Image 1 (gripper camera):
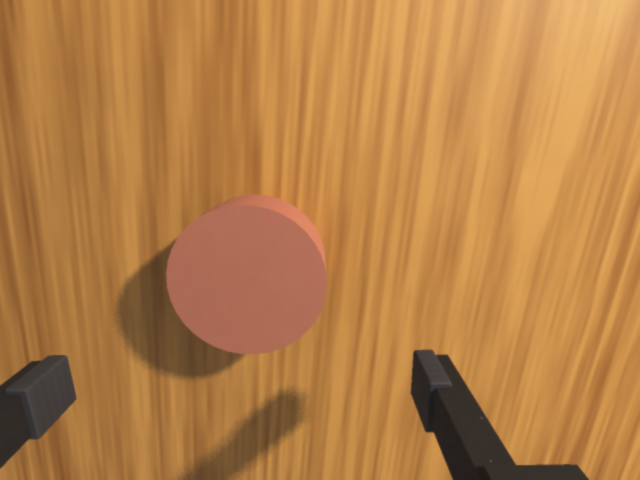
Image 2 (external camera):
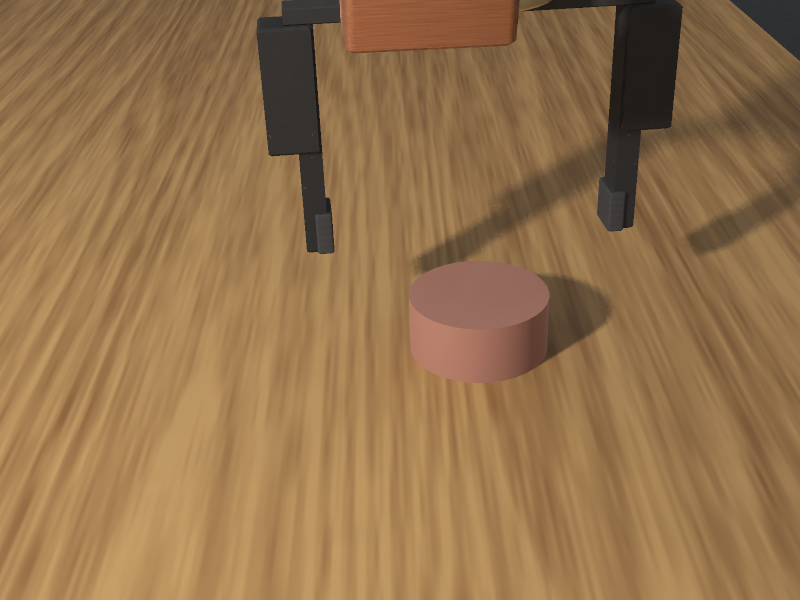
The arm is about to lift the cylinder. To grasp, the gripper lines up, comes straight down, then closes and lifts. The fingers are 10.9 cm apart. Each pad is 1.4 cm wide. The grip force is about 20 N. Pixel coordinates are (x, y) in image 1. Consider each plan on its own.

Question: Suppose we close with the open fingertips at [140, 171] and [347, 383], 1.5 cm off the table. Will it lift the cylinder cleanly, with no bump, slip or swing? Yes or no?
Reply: Yes

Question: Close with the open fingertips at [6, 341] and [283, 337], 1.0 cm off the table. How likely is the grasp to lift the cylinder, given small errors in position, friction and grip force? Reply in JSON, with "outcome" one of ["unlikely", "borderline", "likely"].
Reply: {"outcome": "unlikely"}

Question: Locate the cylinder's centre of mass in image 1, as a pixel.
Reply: [252, 271]

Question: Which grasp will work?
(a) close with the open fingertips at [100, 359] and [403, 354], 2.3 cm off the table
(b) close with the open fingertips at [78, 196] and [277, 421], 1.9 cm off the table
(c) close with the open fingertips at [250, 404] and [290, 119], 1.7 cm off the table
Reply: (c)

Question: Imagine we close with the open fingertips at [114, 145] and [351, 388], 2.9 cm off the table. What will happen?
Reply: The fingers miss it, and close on air.

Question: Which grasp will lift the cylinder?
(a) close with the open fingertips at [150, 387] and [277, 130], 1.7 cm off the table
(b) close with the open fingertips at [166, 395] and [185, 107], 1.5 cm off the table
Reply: (a)

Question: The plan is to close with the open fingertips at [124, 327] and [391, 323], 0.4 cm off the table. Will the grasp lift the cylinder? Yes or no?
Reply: No

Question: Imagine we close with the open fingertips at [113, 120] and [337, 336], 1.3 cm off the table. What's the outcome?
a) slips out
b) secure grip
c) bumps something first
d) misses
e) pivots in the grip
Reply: b

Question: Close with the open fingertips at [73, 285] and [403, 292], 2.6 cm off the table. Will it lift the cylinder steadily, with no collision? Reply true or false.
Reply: false
